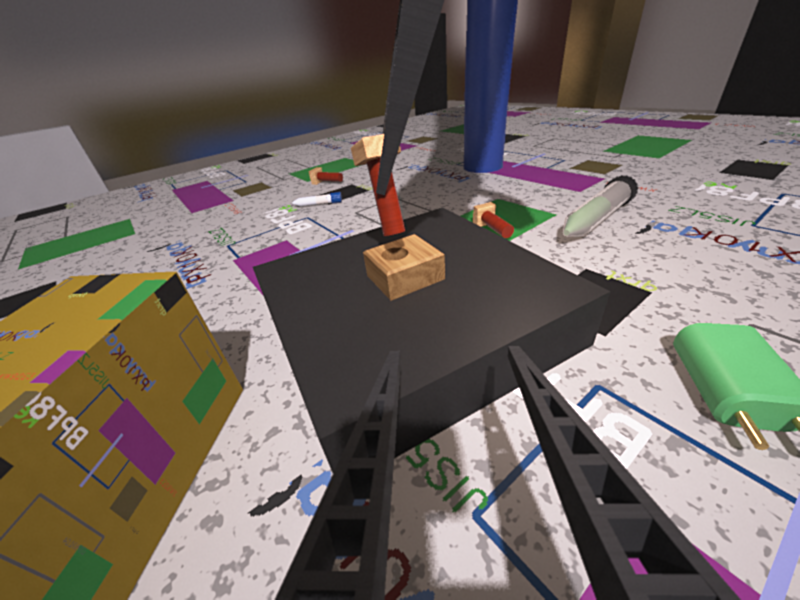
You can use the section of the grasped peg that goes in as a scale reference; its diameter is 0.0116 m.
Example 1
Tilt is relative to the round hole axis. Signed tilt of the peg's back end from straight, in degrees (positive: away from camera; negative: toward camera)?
+21°
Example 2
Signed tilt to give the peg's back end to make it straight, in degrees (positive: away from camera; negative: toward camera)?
-21°
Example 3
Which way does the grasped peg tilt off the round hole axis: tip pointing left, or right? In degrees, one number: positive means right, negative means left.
6
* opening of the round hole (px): [394, 253]
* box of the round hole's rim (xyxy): [381, 247, 408, 260]
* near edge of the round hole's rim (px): [395, 260]
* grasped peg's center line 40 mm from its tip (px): [376, 153]
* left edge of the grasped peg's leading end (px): [383, 235]
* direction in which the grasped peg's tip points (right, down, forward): [0.22, 0.94, 0.26]
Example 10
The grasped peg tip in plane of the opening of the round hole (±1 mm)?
no
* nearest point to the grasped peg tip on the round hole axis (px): [392, 233]
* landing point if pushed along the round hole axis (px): [396, 253]
